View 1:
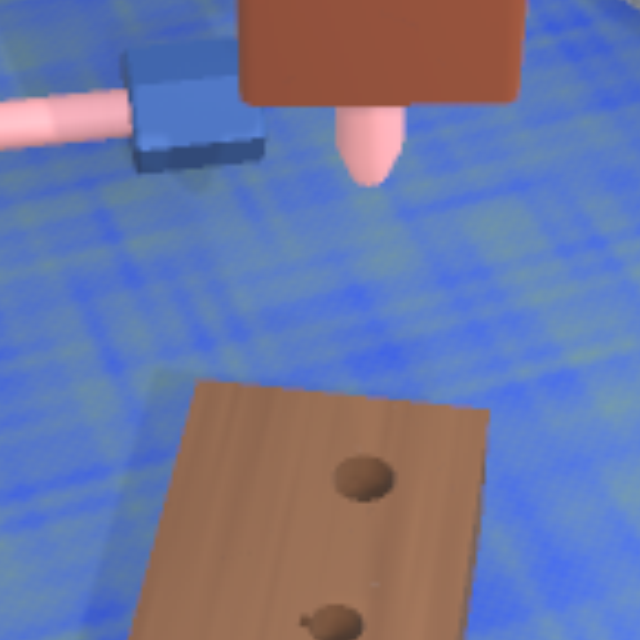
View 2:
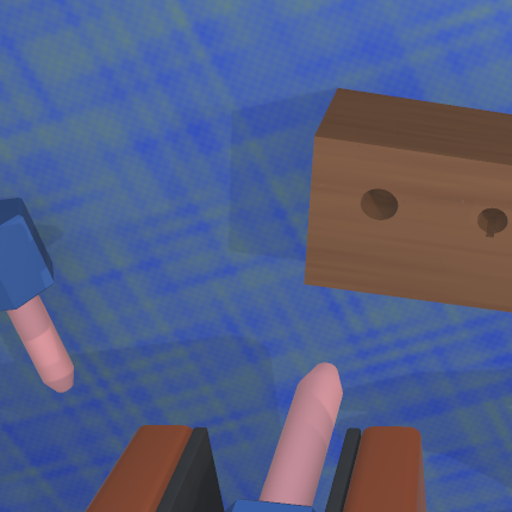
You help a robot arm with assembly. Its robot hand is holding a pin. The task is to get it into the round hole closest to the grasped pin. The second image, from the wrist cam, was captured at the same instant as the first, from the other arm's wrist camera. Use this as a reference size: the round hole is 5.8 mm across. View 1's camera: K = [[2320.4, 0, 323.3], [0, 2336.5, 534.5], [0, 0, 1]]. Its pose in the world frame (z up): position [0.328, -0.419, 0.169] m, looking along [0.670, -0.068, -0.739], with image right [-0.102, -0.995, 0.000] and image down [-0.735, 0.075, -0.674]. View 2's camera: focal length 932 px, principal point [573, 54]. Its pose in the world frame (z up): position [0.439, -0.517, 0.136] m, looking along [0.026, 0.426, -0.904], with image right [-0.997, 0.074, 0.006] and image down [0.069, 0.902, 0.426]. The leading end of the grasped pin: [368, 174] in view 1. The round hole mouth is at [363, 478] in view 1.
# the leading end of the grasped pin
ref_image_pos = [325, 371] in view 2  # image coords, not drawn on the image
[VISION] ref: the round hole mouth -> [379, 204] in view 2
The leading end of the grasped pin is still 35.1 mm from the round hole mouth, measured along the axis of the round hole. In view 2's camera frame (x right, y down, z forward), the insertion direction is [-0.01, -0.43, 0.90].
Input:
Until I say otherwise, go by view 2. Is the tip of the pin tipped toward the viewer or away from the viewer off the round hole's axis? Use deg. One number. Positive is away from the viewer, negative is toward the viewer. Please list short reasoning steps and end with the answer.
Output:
If it were straight, the pin would be seen about 46° from end-on
It's seen about 46° from end-on
Its tail end leans 46 - 46 = 0°
=> 0

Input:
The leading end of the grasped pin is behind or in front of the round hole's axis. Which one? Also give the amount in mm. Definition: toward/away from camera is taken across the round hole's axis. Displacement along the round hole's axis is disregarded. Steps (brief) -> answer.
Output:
View 2: tip at [325, 371], round hole at [379, 204]
View 1: tip at [368, 174], round hole at [363, 478]
Let g be the gap along the axis, d the offset away from view 2's camera, and s the offset to the right in view 2
s ≈ 0.0 mm
In view 2 it looks 20.7 mm out along the axis: 0.59 g + 0.81 d = 20.7
In view 1 it looks -0.1 mm across the axis (right is positive): -0.96 d - 0.29 s = -0.1
Solving: g = 34.9 mm, d = 0.1 mm
=> 0.1 mm behind

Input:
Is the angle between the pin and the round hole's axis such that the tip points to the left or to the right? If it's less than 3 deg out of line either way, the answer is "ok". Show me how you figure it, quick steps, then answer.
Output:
Tip at [325, 371]
10 mm back along its center line: [305, 438]
If it were straight, that would be at [304, 437]
The difference has a component of 0.9 px to the right
At about 9.15 px/mm, that's 0.9 / 9.15 = 0.1 mm
Its tail end leans asin(0.1 / 10) = 1° that way, so its tip points to the left
=> ok

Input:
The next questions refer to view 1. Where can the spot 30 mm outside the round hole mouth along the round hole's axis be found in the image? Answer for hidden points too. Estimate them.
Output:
[368, 223]

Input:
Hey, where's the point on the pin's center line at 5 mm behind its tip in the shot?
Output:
[369, 124]

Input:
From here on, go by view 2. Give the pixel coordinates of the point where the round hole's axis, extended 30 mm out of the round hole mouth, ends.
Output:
[335, 341]

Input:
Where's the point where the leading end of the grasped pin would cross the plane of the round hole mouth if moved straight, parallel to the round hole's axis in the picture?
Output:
[379, 204]

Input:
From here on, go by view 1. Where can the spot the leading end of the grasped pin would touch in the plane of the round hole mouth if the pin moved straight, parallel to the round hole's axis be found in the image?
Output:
[363, 478]
